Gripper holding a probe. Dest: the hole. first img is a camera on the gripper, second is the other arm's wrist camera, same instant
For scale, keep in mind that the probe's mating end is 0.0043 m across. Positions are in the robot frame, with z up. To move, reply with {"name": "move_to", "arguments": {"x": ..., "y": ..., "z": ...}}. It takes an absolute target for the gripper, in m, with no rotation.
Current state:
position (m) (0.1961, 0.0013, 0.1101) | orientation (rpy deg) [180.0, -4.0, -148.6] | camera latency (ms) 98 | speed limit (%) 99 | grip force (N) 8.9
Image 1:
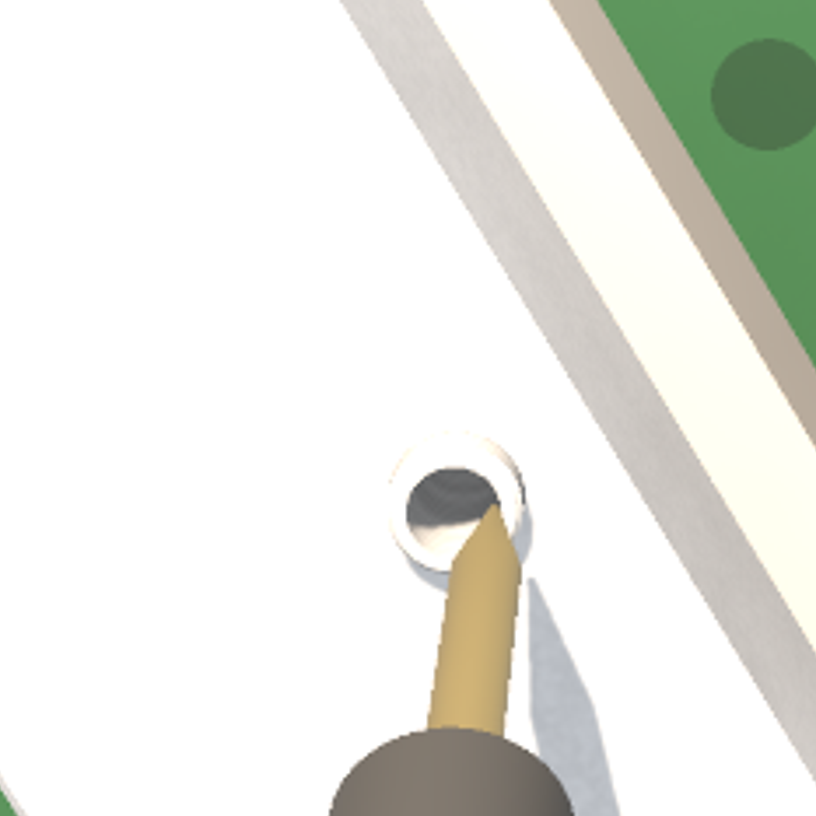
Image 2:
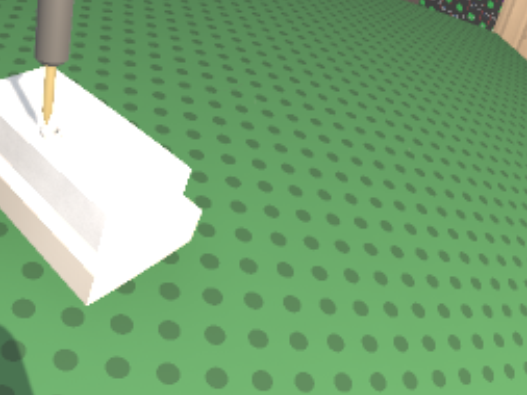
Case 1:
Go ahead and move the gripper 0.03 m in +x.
{"name": "move_to", "arguments": {"x": 0.2261, "y": 0.0013, "z": 0.1101}}

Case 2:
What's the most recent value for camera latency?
98 ms
